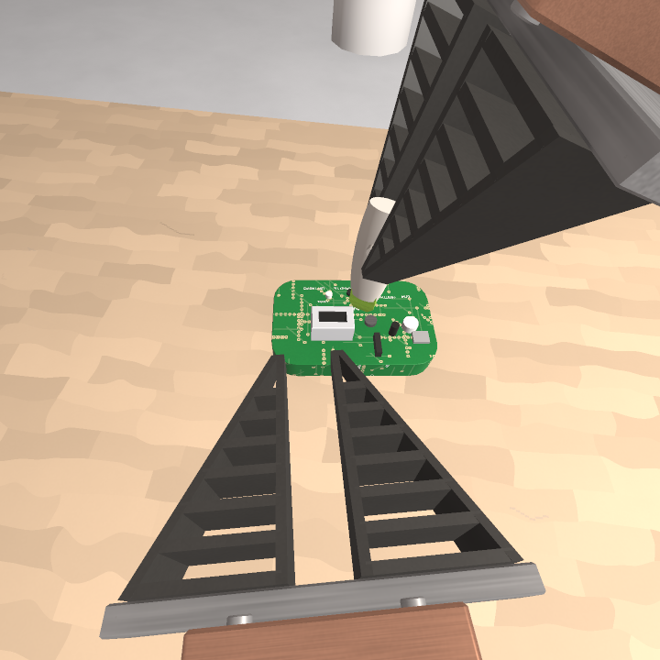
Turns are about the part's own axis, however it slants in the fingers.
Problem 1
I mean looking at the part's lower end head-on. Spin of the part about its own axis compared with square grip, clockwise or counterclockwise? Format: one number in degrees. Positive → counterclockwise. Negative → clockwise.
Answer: +26
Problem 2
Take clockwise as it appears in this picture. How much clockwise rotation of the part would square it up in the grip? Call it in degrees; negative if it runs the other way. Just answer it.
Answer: -26
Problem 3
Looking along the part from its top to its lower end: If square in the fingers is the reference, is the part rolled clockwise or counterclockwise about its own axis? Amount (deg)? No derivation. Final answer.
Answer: 26° clockwise
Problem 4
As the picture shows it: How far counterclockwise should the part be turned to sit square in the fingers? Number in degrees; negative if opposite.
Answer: +26
